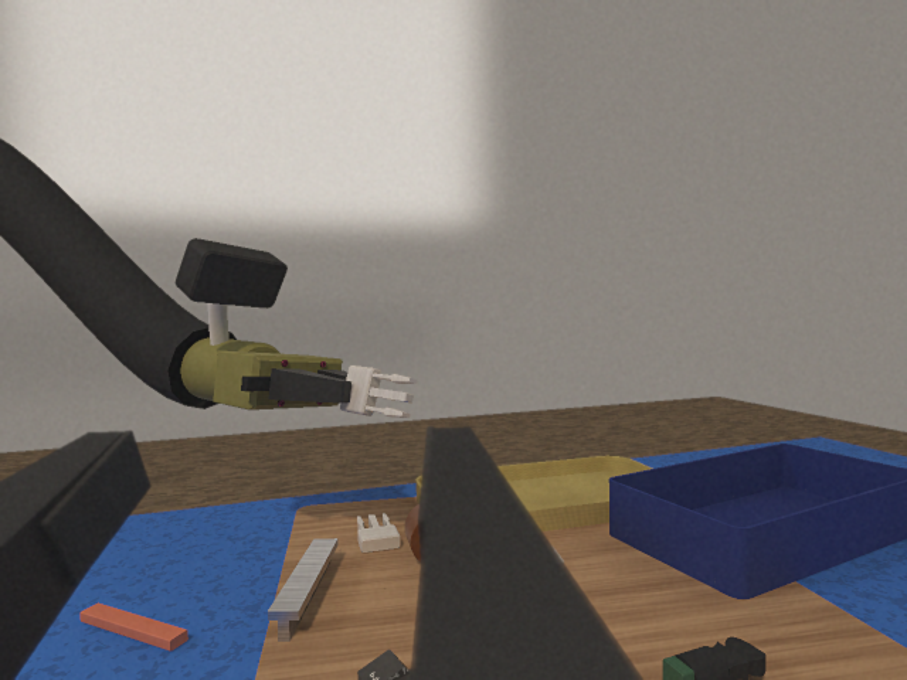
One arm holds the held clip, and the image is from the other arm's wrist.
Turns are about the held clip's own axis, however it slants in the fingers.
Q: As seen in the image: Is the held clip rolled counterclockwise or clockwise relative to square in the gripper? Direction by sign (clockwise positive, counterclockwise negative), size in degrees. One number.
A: 11
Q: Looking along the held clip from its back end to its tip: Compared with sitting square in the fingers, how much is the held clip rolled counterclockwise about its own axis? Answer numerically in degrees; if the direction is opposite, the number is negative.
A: 11
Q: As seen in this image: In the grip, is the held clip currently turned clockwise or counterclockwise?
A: Clockwise
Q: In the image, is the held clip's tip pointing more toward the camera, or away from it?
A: Toward
